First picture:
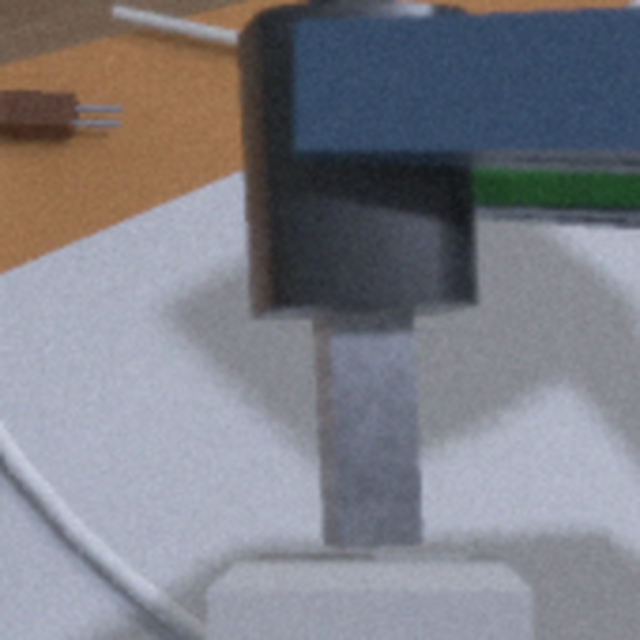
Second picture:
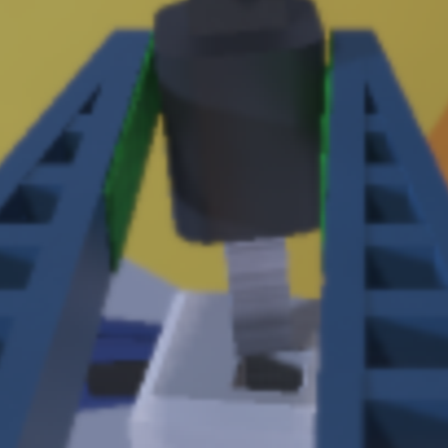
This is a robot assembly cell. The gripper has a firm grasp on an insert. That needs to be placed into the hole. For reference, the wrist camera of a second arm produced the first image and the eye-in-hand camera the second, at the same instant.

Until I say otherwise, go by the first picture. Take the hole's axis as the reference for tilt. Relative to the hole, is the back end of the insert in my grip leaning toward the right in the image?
No
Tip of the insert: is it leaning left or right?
Right.
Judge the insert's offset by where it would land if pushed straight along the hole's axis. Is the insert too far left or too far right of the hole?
left
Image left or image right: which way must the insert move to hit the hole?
Image right
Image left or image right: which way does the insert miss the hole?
Image left
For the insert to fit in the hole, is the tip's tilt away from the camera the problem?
Yes
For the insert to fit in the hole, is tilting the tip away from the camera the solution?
No
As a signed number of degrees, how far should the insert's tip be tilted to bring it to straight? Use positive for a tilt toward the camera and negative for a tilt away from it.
+2°
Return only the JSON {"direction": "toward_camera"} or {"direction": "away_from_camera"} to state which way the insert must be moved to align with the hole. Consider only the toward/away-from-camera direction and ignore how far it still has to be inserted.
{"direction": "away_from_camera"}
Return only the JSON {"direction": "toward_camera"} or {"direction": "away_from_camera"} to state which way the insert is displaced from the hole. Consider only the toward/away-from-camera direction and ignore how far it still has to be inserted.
{"direction": "toward_camera"}
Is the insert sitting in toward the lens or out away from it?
in
